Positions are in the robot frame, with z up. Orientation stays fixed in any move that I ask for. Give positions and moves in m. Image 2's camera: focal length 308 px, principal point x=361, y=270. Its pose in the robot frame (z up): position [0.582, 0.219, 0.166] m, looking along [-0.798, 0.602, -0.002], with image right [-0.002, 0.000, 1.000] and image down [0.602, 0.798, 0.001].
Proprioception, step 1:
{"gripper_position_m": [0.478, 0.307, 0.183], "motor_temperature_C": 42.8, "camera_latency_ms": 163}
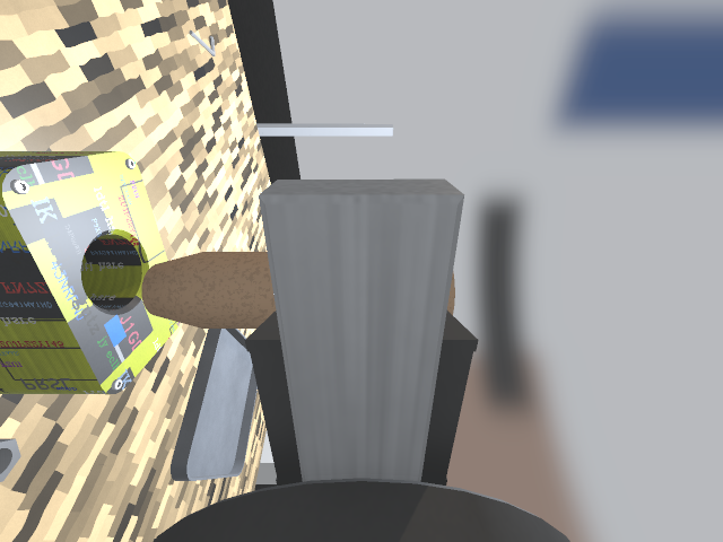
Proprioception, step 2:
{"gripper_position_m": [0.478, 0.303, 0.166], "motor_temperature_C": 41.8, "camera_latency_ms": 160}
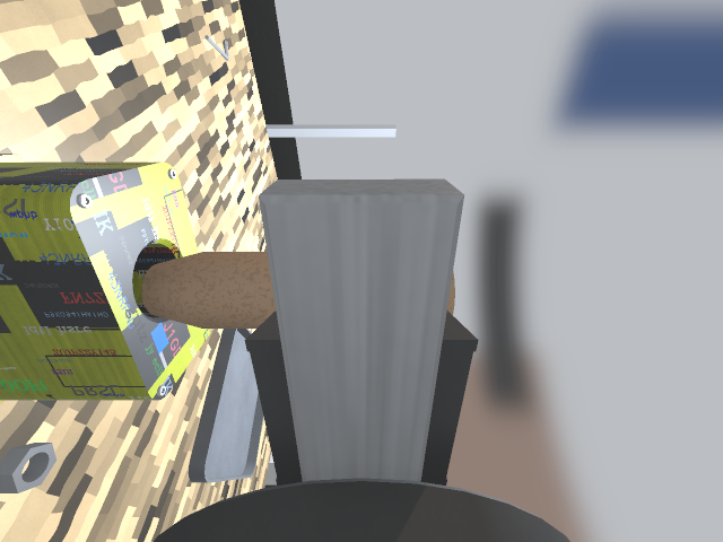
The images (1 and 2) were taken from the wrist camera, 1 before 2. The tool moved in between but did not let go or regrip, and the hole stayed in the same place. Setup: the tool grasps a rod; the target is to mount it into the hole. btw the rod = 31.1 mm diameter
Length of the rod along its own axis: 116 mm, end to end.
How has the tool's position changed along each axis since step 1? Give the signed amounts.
[0.000, -0.004, -0.017]

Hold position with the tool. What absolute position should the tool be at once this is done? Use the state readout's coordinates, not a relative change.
[0.478, 0.303, 0.166]

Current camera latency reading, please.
160 ms
